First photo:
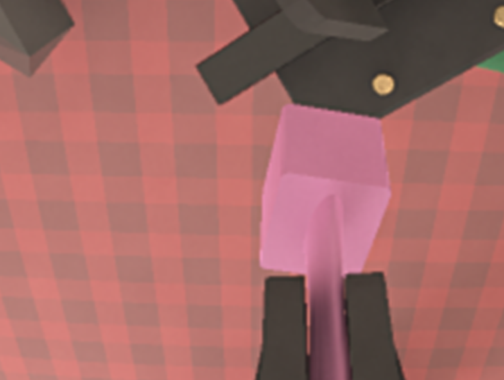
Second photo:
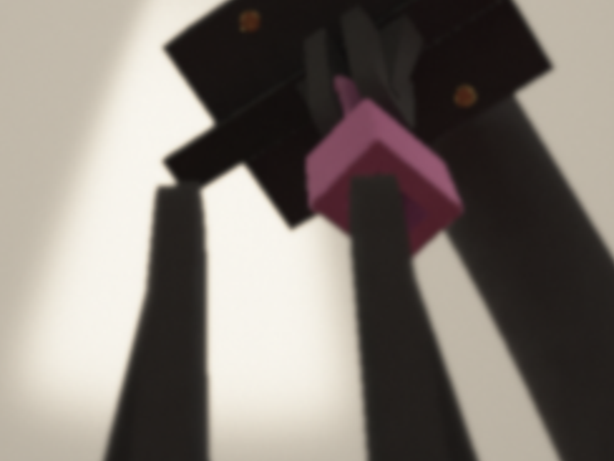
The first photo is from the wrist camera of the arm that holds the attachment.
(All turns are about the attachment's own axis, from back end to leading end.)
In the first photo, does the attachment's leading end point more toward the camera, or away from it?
Away

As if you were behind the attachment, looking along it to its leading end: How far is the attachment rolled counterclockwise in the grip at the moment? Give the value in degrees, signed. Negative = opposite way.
-14.6
